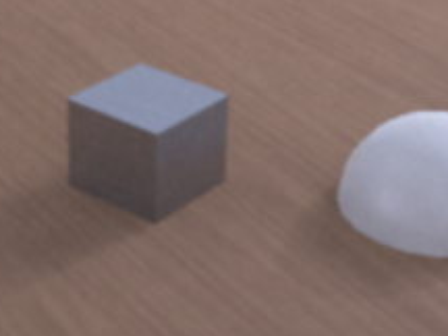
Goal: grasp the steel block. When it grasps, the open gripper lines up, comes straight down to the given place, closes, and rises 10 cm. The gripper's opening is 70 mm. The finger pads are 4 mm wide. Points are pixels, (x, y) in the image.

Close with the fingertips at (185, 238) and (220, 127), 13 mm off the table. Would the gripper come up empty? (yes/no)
yes
